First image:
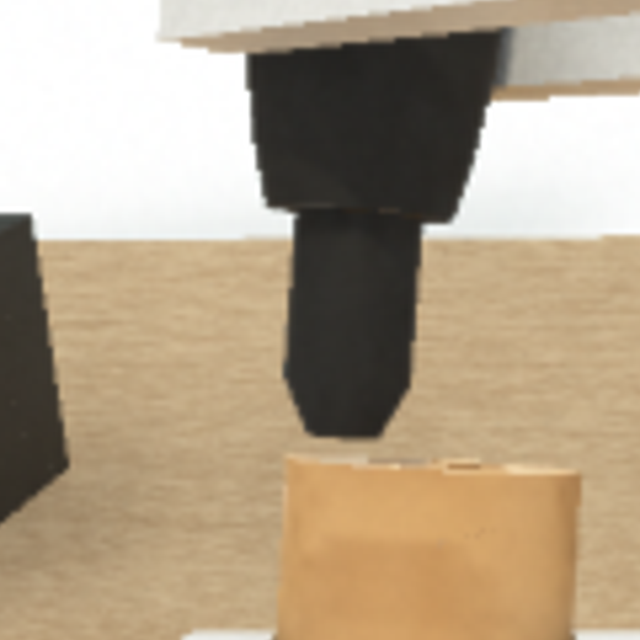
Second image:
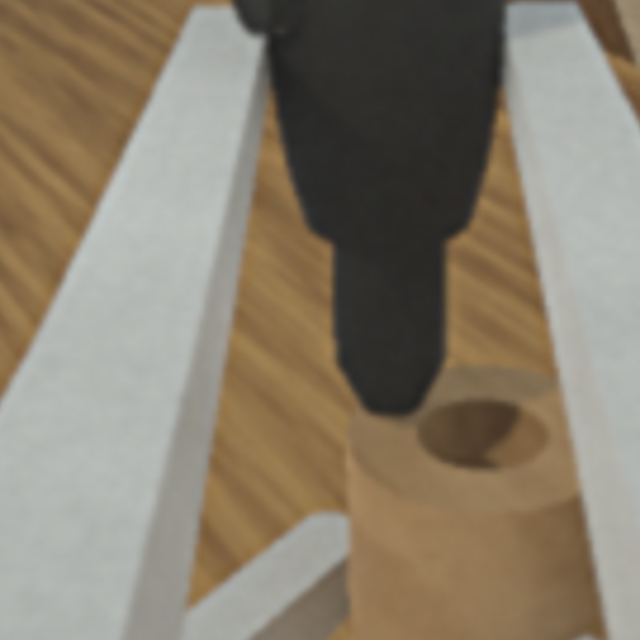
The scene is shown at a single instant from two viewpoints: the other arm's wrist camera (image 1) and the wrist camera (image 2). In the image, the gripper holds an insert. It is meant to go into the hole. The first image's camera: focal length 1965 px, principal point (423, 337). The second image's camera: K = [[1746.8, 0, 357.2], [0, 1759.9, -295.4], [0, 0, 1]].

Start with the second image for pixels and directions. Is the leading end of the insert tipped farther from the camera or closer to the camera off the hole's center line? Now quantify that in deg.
2 degrees farther
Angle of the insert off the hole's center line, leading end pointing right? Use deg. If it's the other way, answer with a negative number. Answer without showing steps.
0
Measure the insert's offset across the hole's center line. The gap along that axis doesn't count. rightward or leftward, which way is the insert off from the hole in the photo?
leftward
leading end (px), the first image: (342, 437)
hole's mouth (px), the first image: (433, 464)
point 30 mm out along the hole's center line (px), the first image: (453, 63)
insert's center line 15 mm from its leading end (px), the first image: (358, 231)
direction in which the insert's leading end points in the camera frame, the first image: [-0.07, 1.00, 0.00]
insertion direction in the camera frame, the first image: [-0.05, 1.00, -0.03]
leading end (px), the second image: (391, 400)
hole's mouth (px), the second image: (482, 433)
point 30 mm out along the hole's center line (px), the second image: (479, 71)
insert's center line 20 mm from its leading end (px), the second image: (387, 168)
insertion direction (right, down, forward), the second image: [0.02, 0.99, 0.13]
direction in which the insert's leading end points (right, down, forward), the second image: [0.02, 0.99, 0.16]
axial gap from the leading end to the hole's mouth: 1.8 mm
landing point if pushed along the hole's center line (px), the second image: (392, 421)
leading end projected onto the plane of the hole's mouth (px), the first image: (341, 461)
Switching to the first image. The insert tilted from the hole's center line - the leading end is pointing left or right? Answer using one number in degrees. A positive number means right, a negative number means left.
-1
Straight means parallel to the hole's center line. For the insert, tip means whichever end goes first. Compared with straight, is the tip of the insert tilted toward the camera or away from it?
The tip is tilted 2° away from the camera.
